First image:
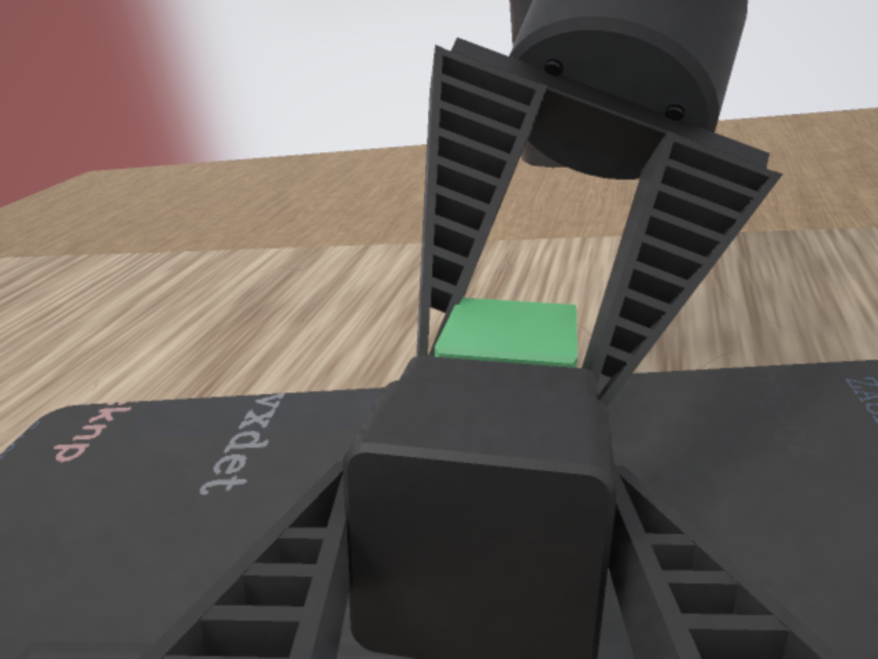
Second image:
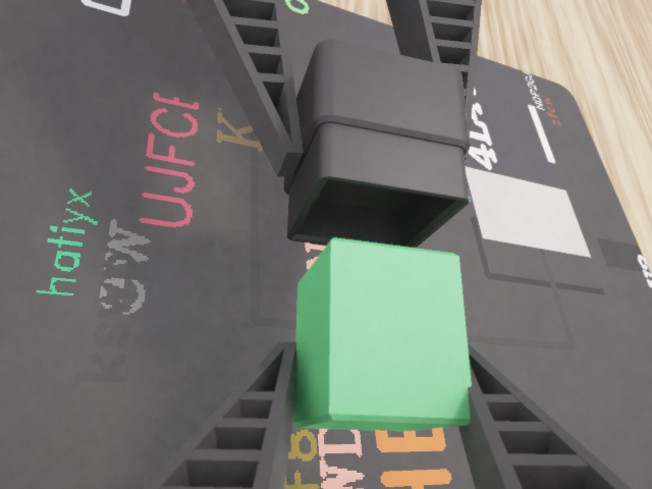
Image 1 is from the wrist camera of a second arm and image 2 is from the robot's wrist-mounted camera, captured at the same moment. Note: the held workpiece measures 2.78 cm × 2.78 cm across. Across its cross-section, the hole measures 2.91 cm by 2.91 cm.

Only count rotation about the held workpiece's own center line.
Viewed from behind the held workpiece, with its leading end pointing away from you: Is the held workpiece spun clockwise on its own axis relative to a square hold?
yes

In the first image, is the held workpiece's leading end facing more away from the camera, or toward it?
toward

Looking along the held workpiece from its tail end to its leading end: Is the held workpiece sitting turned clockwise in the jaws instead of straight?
yes

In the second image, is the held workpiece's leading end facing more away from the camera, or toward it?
away

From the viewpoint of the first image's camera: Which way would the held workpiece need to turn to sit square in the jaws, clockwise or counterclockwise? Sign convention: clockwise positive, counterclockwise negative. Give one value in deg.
18.6

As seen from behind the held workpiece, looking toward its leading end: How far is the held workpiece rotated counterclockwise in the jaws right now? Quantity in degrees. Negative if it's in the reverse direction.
-18.6
